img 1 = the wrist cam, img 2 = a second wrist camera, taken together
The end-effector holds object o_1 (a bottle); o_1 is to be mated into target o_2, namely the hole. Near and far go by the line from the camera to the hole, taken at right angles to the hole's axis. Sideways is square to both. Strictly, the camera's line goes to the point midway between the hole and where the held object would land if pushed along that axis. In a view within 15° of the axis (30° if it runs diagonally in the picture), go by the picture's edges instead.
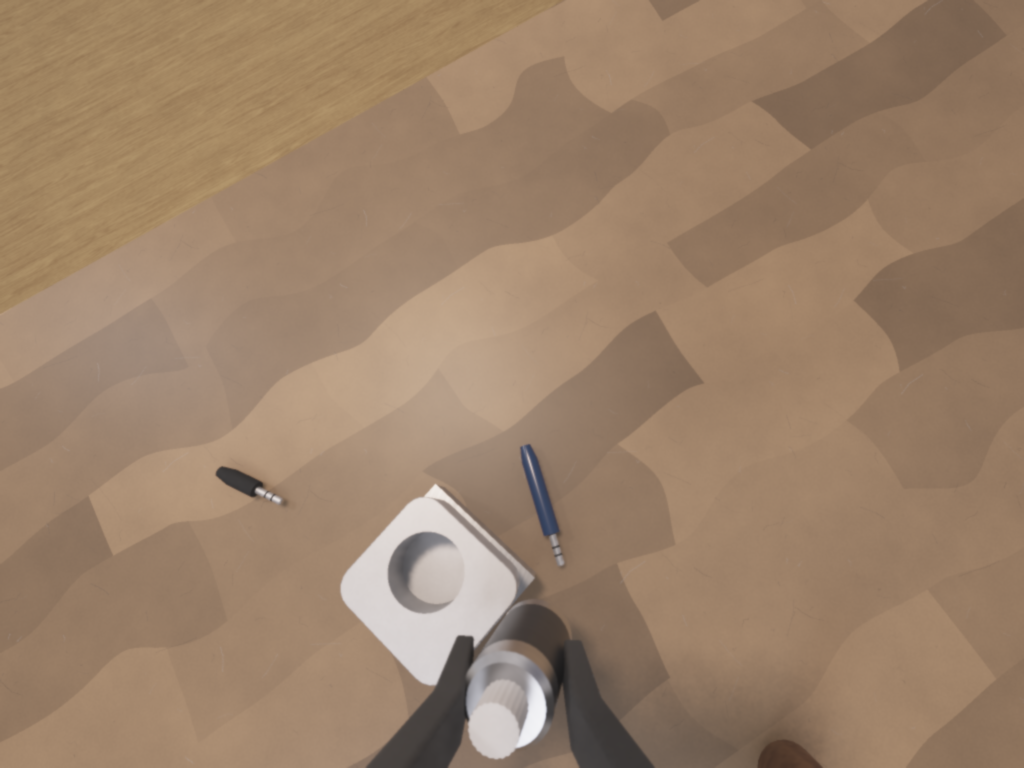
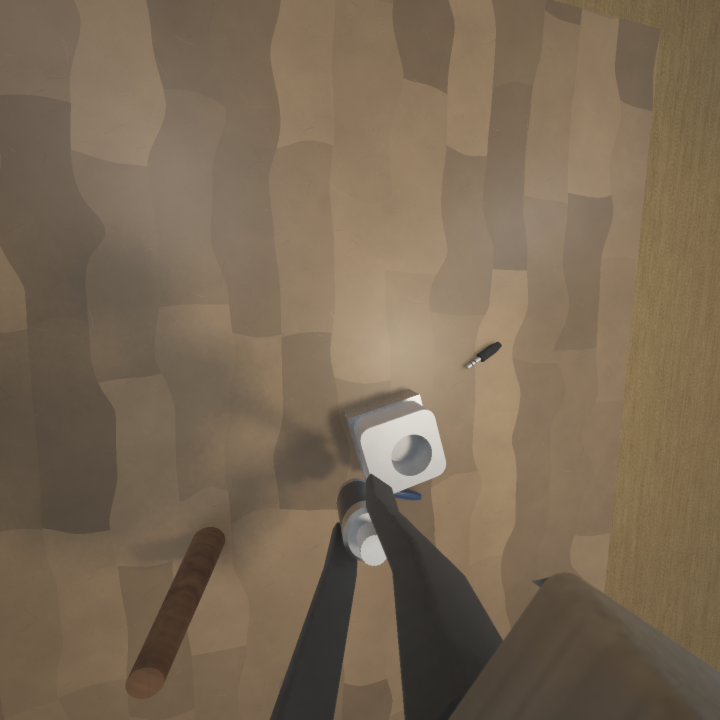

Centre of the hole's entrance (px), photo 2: (412, 455)

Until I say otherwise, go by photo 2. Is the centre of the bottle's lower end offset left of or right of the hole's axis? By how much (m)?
Left, 0.0449 m

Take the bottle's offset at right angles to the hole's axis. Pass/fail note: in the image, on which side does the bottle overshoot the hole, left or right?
Left
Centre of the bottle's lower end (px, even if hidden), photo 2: (355, 497)
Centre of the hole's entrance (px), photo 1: (425, 571)
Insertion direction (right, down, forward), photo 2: [-0.19, -0.10, 0.98]
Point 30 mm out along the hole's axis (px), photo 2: (432, 478)
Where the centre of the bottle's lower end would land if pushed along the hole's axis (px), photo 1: (537, 632)
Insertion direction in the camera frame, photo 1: [0.05, 0.24, 0.97]

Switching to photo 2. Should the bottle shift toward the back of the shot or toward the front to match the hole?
Toward the front

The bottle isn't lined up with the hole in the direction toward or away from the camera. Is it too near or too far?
Too far
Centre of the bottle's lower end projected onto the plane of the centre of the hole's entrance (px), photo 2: (354, 495)
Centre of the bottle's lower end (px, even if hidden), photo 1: (537, 634)
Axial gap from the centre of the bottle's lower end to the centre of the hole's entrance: 0.0023 m
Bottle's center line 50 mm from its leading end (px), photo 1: (504, 706)
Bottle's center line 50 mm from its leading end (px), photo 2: (370, 537)

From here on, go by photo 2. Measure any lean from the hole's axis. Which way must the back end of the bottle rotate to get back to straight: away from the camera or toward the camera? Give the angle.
Away from the camera, 12°
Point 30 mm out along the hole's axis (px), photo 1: (404, 581)

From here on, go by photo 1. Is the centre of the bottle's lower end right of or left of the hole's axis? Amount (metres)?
Right, 0.0402 m

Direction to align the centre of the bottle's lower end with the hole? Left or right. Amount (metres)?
Left, 0.0402 m
